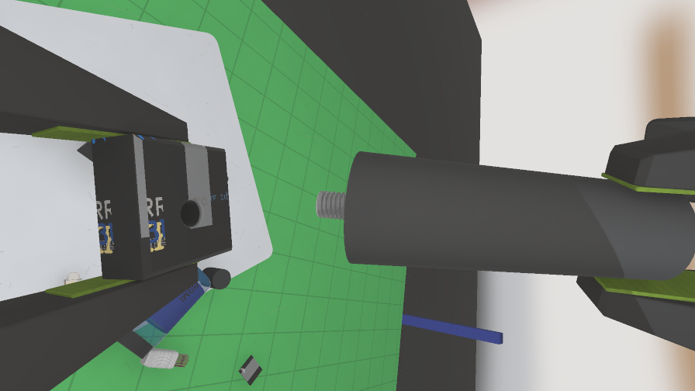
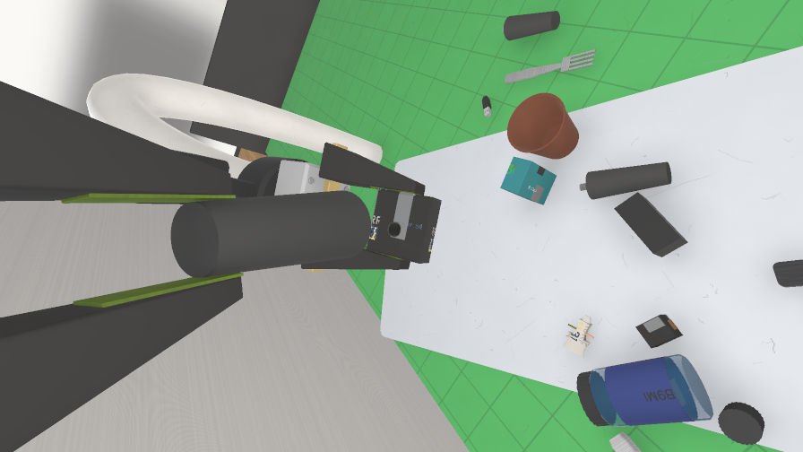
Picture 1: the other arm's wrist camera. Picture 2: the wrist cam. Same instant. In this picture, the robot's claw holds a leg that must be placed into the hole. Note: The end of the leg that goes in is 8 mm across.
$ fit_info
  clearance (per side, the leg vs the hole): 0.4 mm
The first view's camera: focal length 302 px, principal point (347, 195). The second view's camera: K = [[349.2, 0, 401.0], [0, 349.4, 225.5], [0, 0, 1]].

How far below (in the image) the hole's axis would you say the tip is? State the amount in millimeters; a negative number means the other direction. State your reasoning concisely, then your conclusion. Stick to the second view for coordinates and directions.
Tip at (355, 223), hole at (393, 229)
Gap along the axis ≈ 42.3 mm
Pushed straight in, it lands at (396, 228)
Its miss has a component of 1.5 px up in the image
Scale that way ≈ 1.7 px/mm
Offset = 1.5 / 1.7 = 0.9 mm
Answer: -0.9
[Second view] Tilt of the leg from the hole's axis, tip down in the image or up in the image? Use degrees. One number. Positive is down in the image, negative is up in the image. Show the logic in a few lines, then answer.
Tip at (355, 223)
50 mm back along its center line: (275, 231)
If it were straight, that would be at (274, 213)
The difference has a component of 18.2 px down in the image
At about 2.84 px/mm, that's 18.2 / 2.84 = 6.4 mm
Its back end leans asin(6.4 / 50) = 7° that way, so its tip points up in the image
Answer: -7
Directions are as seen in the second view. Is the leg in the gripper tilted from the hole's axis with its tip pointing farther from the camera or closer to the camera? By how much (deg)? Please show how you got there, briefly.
If it were straight, the leg would be seen about 35° from end-on
It's seen about 34° from end-on
Its back end leans 35 - 34 = 1° closer to the camera, so its tip points farther from the camera
Answer: farther, 1°
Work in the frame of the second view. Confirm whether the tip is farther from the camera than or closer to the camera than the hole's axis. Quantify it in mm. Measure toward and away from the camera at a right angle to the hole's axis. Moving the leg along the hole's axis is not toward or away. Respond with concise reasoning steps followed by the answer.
The second view: tip at (355, 223), hole at (393, 229)
The first view: tip at (320, 204), hole at (192, 213)
Let g be the gap along the axis, d the offset away from the second view's camera, and s the offset downward in the second view
s ≈ -0.9 mm
In the second view it looks 18.5 mm out along the axis: 0.48 g + 0.88 d = 18.5
In the first view it looks 32.3 mm out along the axis: 0.73 g - 0.67 d + 0.11 s = 32.3
Solving: g = 42.4 mm, d = -2.1 mm
Answer: closer, 2.1 mm
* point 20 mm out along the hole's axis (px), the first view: (248, 211)
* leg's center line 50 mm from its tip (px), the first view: (512, 220)
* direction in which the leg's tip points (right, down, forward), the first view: [-0.97, -0.07, 0.23]
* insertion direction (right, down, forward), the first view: [-0.96, 0.05, 0.27]
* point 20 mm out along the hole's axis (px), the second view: (376, 227)
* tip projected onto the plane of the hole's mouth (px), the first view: (197, 209)
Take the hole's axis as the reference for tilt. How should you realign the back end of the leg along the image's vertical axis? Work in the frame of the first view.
Tilt it up
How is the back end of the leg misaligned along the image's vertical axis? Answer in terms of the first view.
Tilted down
